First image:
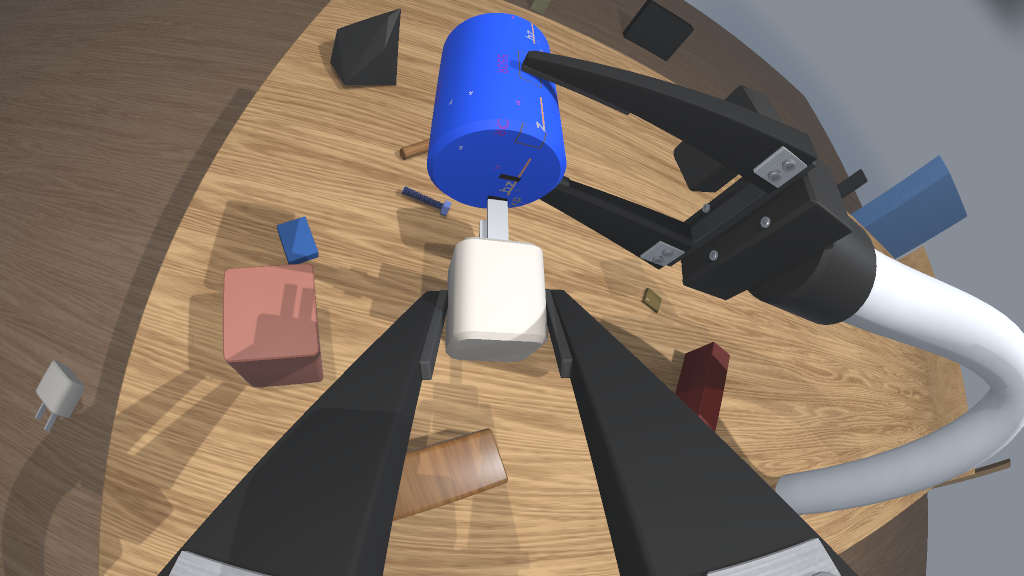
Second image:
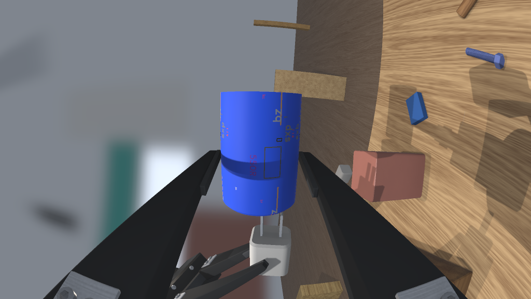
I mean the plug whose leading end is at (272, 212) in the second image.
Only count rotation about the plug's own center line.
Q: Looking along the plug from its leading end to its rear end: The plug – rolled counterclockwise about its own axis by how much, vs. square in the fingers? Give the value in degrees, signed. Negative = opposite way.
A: 13.2
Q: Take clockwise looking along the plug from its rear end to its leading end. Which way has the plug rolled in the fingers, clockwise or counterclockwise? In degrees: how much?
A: Clockwise, 13.2°
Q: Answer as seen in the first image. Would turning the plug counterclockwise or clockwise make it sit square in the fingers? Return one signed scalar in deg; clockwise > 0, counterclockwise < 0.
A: -13.2
